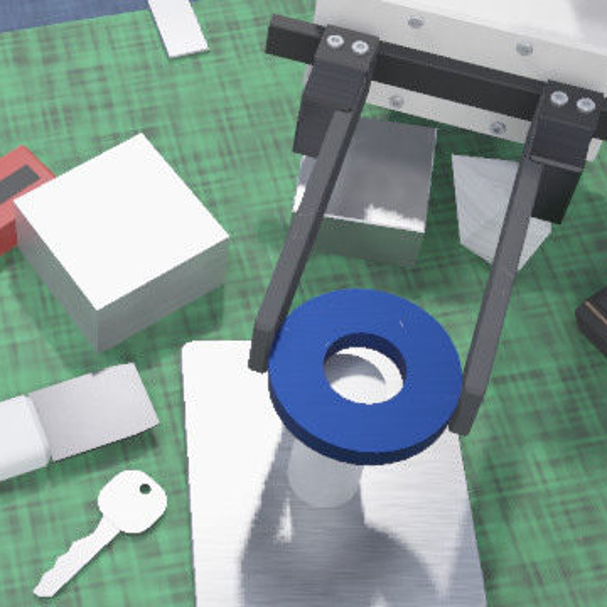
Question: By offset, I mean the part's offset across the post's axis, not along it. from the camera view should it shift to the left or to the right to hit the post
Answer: to the left

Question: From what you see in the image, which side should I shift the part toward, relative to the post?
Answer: The left

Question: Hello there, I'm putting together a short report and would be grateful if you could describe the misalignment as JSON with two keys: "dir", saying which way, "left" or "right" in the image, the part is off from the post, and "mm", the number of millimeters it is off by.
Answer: {"dir": "right", "mm": 3.4}

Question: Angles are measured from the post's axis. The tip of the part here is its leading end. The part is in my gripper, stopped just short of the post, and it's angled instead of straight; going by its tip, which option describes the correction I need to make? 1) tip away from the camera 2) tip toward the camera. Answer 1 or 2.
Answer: 1

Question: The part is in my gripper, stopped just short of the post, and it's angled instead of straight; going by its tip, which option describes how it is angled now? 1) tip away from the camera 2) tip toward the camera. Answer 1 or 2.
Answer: 2
